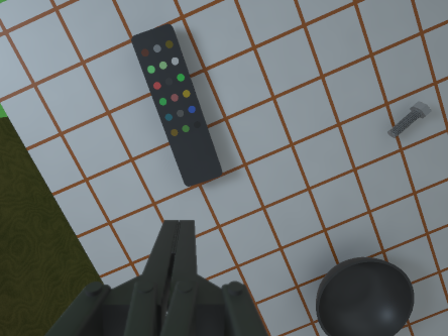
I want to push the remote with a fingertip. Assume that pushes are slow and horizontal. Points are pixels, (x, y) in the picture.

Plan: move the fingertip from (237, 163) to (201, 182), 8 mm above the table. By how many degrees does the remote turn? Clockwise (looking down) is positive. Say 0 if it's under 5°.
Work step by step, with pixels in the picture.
In the picture, it goes mostly left.
The center of mass is at (179, 109).
The push's line passes below the center of mass.
Pushing left, below the center of mass, turns it clockwise.
Answer: 17
